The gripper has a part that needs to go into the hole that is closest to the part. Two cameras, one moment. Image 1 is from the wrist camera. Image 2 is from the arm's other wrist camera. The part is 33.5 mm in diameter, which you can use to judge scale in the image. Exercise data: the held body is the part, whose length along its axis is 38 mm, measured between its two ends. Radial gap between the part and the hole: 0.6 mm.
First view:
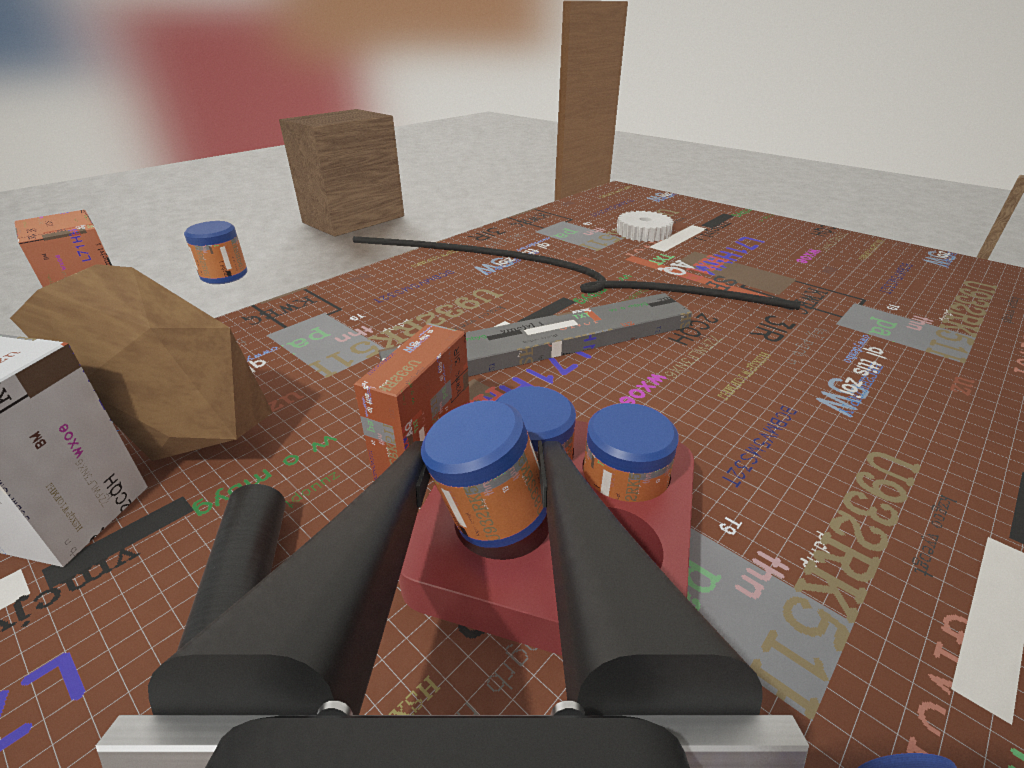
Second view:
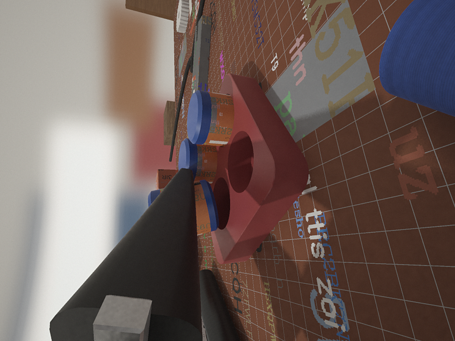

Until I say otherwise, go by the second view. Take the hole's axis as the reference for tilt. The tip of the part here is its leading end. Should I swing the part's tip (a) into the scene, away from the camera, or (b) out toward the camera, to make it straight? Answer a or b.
a

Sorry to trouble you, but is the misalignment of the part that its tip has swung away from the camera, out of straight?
No

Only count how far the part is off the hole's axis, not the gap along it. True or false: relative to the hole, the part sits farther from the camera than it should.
False

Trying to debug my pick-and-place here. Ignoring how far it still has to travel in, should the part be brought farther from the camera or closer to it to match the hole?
Farther

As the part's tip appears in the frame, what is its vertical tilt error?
Tip tilted up

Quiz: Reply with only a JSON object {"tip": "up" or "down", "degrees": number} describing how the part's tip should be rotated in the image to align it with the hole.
{"tip": "down", "degrees": 12}
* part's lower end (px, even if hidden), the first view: (504, 511)
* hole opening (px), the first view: (502, 519)
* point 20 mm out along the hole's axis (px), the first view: (502, 478)
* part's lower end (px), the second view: (212, 203)
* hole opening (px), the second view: (220, 203)
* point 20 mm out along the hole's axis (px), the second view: (190, 203)
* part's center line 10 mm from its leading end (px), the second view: (197, 207)
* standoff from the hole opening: 0.006 m
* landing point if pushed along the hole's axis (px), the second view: (221, 203)
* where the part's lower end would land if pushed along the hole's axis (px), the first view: (504, 522)

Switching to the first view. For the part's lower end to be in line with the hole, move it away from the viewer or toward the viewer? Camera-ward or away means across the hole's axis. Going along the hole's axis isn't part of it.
away

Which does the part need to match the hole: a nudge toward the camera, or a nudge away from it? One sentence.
It needs a nudge away from the camera.
